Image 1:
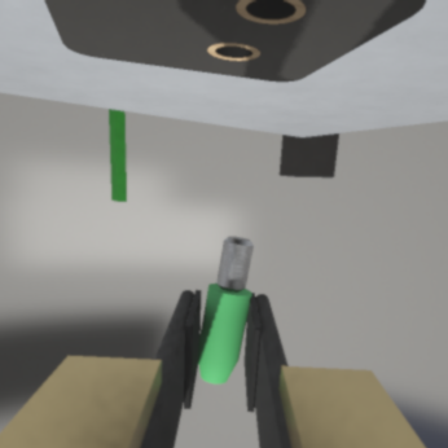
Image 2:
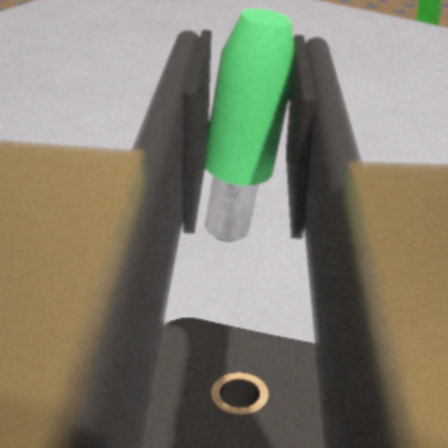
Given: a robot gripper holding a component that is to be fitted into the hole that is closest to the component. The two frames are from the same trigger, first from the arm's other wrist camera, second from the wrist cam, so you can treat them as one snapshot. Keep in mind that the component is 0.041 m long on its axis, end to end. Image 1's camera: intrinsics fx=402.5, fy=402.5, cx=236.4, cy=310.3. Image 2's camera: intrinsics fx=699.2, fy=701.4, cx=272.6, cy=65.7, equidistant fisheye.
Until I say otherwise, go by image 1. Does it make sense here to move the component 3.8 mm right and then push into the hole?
No. That move goes the wrong way. Swing the component's back end 7 degrees right, pivoting on its tip. Move the component 3.8 mm left. Then push it straight in.

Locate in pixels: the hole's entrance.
(234, 52)

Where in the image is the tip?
(239, 238)

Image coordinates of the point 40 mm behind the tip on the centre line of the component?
(214, 375)

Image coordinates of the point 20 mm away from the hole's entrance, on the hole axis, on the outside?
(229, 145)

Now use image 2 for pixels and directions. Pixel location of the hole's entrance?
(239, 393)

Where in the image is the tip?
(225, 232)

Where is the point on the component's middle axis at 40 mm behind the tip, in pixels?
(265, 21)

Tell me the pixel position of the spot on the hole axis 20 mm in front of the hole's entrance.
(242, 326)

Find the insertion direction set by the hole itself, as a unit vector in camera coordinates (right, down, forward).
[-0.06, 0.93, 0.36]

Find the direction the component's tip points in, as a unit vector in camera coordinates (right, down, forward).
[-0.18, 0.91, 0.36]

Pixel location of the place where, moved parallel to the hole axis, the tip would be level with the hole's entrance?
(222, 391)

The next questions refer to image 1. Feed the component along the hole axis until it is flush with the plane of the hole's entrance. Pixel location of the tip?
(250, 53)
